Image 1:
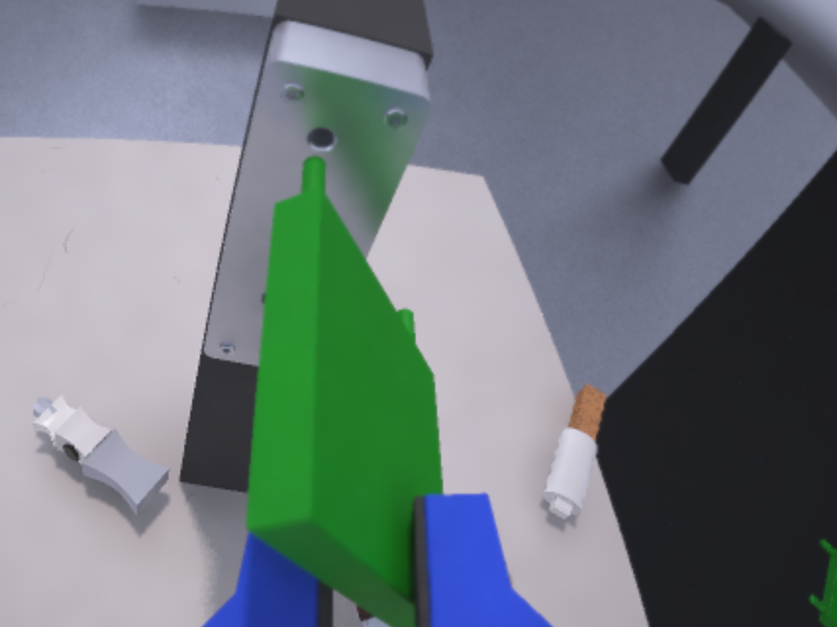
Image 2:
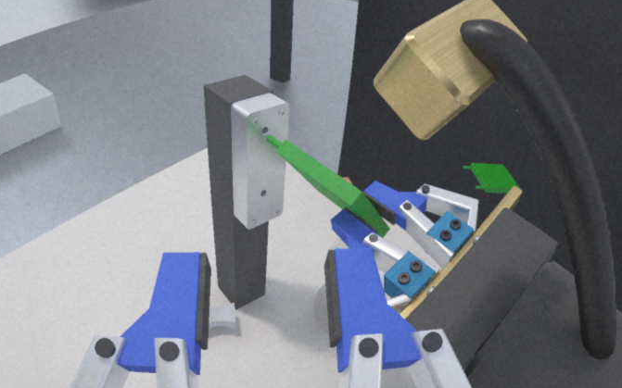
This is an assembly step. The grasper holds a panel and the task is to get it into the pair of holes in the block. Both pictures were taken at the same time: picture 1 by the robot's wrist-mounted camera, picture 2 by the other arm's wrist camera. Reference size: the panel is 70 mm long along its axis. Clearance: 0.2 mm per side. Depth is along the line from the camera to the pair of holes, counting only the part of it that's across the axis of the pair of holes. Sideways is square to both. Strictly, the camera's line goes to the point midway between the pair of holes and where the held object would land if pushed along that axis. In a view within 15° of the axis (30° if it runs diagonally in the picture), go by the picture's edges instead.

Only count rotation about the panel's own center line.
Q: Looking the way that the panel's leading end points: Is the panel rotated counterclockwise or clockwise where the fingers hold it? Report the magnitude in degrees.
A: Counterclockwise, 22°
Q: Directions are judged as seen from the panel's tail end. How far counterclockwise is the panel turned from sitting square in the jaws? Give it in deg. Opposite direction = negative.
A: 22
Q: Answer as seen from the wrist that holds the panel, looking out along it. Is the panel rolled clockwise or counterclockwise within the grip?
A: Counterclockwise
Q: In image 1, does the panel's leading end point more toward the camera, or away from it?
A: Away
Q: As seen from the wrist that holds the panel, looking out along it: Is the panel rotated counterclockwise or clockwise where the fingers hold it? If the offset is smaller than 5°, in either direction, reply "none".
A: Counterclockwise
